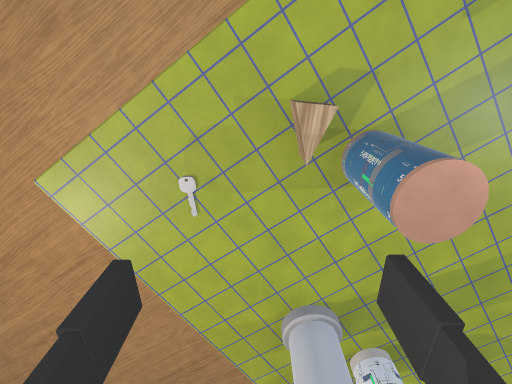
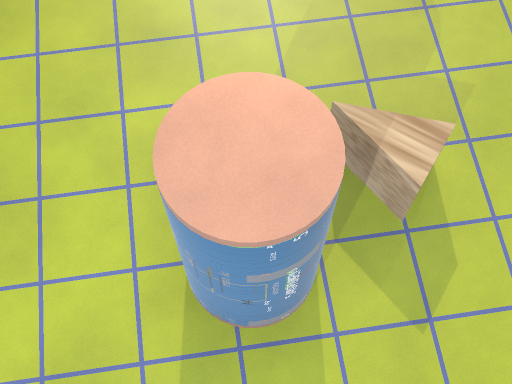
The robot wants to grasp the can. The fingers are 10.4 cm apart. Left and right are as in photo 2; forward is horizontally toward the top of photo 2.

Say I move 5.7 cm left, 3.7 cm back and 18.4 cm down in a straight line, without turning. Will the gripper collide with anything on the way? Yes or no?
Yes
